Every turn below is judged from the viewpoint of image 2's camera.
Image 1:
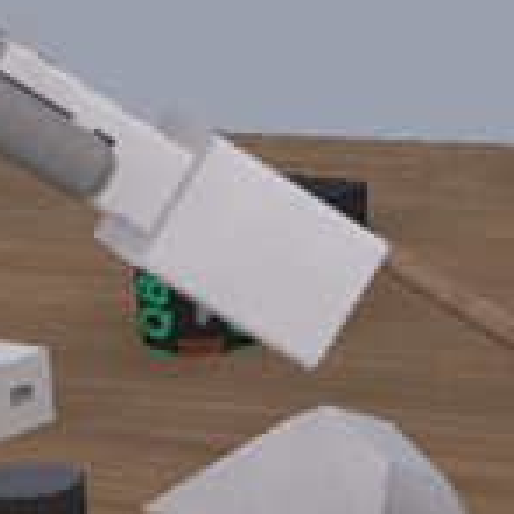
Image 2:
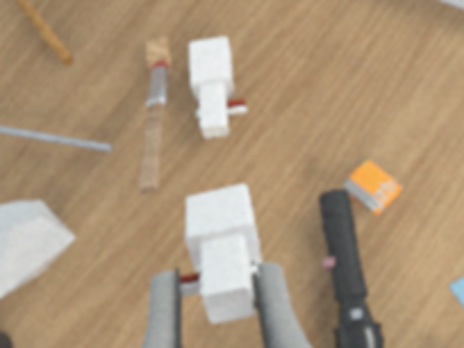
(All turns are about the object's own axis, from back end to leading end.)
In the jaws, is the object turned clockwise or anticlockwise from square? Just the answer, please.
anticlockwise

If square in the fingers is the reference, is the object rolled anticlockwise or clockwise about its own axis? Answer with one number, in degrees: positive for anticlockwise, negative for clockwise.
9
